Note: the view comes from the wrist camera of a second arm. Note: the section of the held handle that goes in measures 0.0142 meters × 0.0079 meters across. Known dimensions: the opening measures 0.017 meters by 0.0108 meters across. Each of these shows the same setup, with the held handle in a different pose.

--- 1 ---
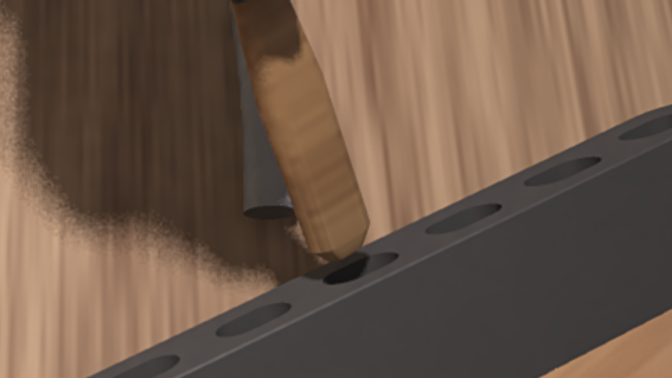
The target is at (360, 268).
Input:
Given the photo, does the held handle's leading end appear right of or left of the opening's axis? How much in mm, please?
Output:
Left, 2 mm
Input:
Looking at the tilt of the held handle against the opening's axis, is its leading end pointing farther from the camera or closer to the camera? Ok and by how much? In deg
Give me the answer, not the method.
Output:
Farther, 11°

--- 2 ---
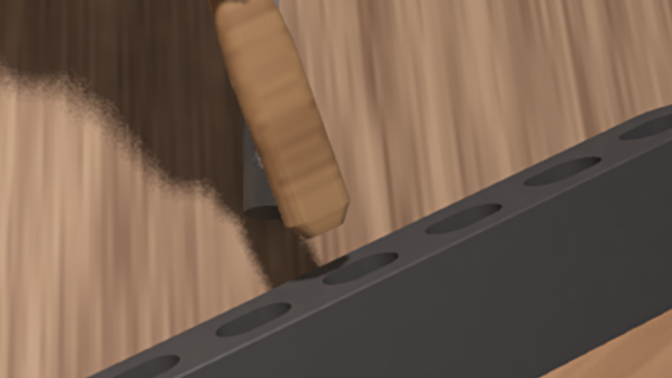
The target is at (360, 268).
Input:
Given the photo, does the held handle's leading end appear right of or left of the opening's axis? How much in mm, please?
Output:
Left, 5 mm
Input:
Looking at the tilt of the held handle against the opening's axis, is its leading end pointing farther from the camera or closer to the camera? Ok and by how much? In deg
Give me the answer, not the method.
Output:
Closer, 2°

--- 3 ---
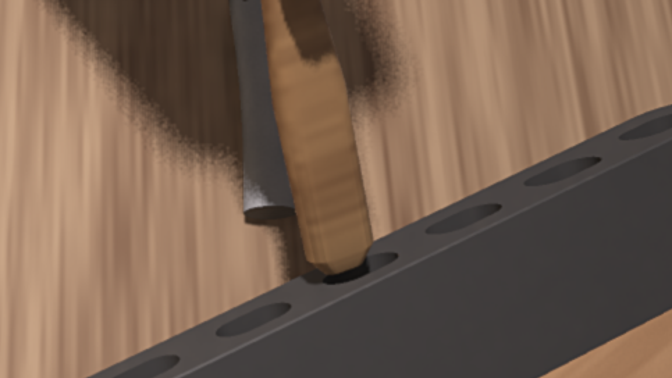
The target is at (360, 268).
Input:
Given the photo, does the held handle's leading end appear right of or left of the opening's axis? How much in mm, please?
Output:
Left, 3 mm
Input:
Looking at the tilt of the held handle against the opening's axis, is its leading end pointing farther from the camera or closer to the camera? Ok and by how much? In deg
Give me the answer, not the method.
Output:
Farther, 8°

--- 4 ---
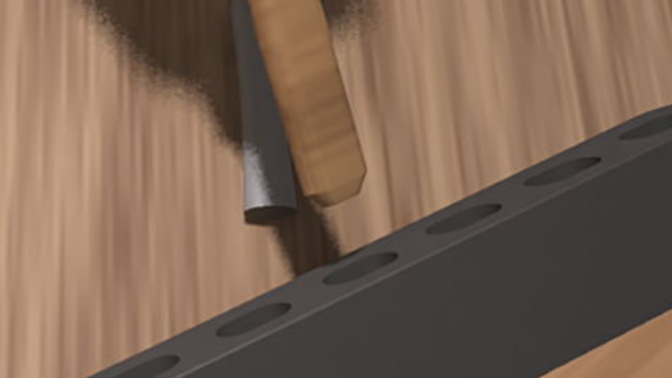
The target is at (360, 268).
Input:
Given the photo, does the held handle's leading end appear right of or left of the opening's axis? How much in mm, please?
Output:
0 mm
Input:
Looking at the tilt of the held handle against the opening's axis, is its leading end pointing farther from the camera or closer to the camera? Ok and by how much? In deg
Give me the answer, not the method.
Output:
0°

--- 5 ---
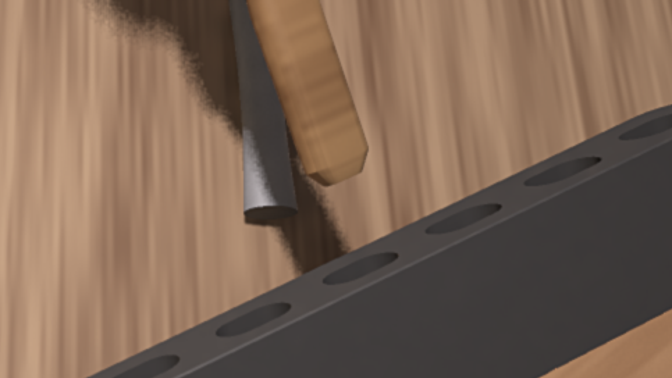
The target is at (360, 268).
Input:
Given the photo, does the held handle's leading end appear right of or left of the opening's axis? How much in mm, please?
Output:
Right, 2 mm
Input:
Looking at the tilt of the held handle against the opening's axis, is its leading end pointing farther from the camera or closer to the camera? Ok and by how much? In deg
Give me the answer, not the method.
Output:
Closer, 5°

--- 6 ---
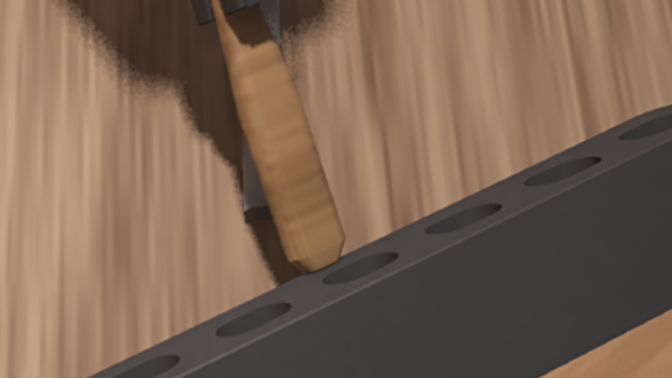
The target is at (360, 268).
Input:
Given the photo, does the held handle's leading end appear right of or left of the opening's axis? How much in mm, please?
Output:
Left, 7 mm
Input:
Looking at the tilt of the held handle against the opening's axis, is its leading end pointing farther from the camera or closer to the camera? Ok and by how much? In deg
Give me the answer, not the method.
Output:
Closer, 5°

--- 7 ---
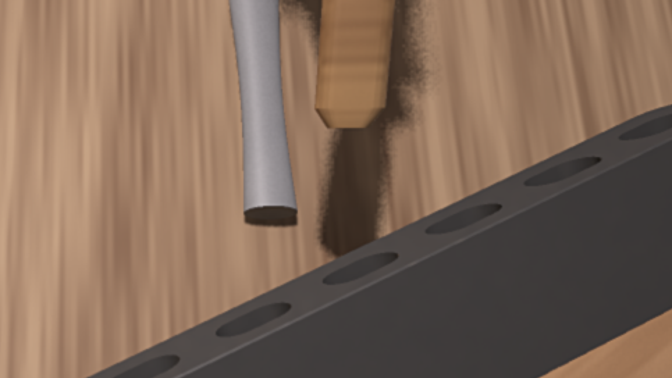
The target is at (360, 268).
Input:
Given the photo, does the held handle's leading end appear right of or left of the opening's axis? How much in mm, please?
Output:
Right, 5 mm
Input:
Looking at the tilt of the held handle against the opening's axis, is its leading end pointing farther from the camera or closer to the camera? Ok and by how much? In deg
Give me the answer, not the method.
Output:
Closer, 9°

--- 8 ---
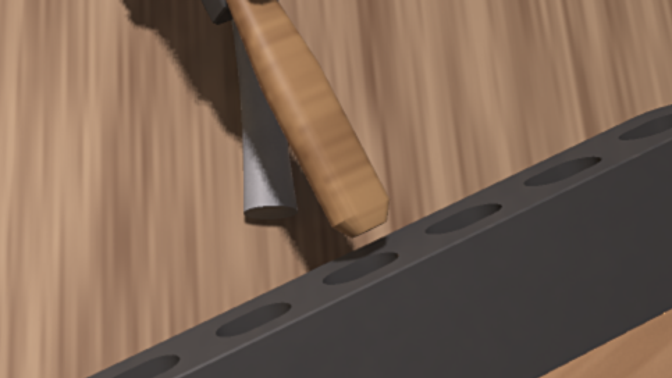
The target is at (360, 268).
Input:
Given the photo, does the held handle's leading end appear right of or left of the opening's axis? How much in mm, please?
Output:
Right, 4 mm
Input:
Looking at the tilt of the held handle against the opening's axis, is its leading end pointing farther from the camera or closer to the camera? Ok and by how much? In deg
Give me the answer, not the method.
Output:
Closer, 18°
